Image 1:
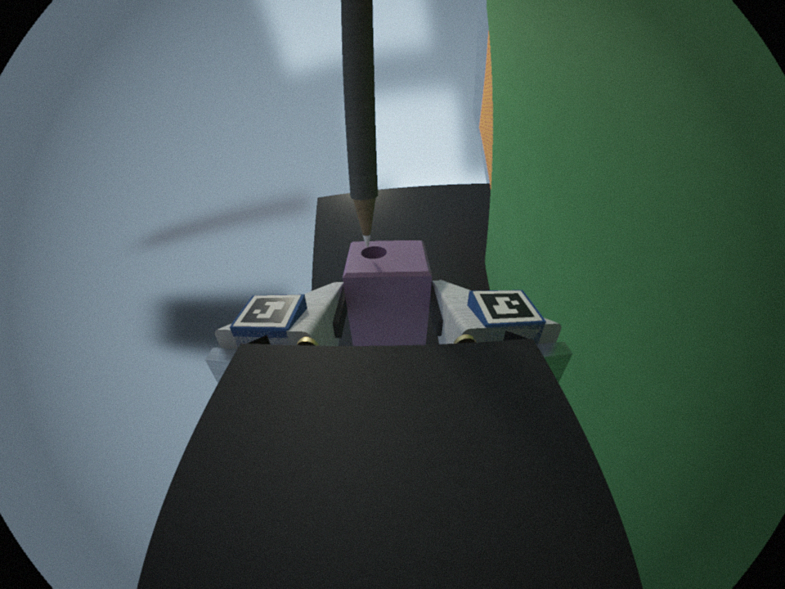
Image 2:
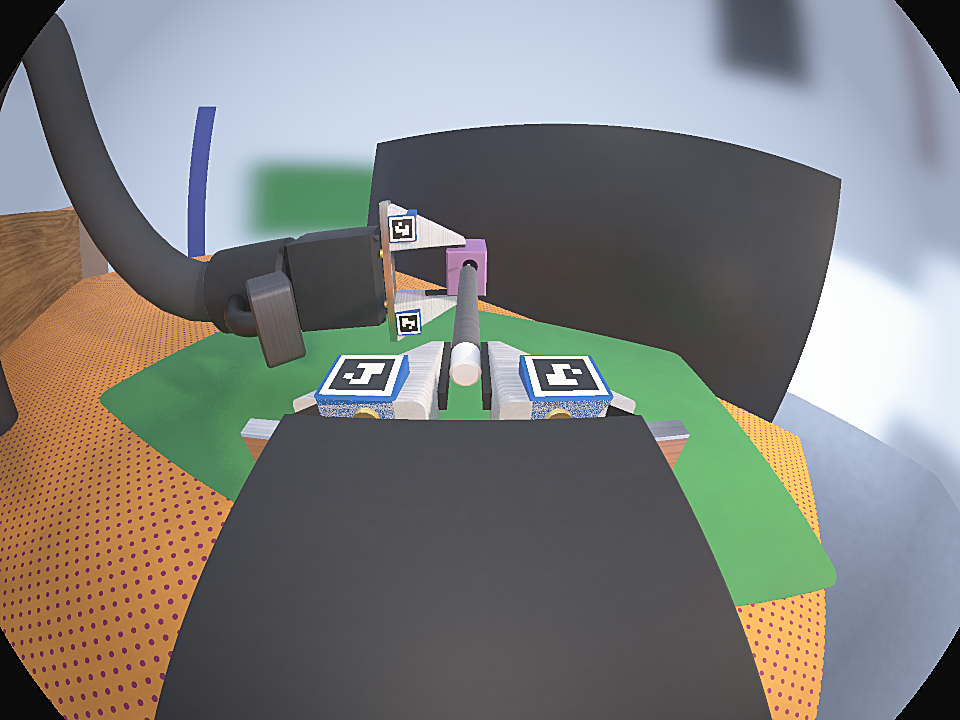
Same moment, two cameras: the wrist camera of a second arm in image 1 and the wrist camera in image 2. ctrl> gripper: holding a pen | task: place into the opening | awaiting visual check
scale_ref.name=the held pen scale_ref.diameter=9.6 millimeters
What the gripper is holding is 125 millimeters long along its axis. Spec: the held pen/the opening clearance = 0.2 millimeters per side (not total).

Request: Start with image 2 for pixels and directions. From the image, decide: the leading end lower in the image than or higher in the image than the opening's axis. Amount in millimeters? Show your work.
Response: Leading end at (468, 264), opening at (469, 266)
Gap along the axis ≈ 3.2 mm
Pushed straight in, it lands at (468, 263)
Its miss has a component of 3.3 px toward the top of the picture
Scale that way ≈ 1.5 px/mm
Offset = 3.3 / 1.5 = 2.2 mm
=> 2.2 mm higher
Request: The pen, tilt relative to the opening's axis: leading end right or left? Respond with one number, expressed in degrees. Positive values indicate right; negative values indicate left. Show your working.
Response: Leading end at (468, 264)
50 mm back along its center line: (467, 290)
If it were straight, that would be at (467, 290)
The difference has a component of 0.0 px left
At about 2.04 px/mm, that's 0.0 / 2.04 = 0.0 mm
Its back end leans asin(0.0 / 50) = 0° that way
=> 0
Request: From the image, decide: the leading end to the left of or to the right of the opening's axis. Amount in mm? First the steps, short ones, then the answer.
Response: Leading end at (468, 264), opening at (469, 266)
Gap along the axis ≈ 3.2 mm
Pushed straight in, it lands at (468, 263)
Its miss has a component of 1.4 px left
Scale that way ≈ 1.57 px/mm
Offset = 1.4 / 1.57 = 0.9 mm
=> 0.9 mm left
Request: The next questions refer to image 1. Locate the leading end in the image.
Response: (367, 246)
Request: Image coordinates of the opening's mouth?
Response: (373, 252)
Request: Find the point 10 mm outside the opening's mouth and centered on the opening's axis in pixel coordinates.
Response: (372, 228)
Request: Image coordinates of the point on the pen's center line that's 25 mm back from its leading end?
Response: (363, 181)
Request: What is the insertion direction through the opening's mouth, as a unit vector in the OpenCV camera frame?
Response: [0.01, 0.79, 0.61]
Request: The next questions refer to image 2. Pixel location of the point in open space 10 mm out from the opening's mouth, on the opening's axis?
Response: (469, 271)
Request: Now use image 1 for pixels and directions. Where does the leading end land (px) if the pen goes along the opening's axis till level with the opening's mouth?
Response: (368, 253)
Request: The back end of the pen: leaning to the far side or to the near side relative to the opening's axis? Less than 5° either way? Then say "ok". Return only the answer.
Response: ok
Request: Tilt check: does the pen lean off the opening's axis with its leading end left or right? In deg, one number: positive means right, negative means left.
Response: 0
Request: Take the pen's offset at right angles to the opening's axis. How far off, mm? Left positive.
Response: 2.3 mm
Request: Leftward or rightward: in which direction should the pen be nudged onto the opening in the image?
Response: Rightward
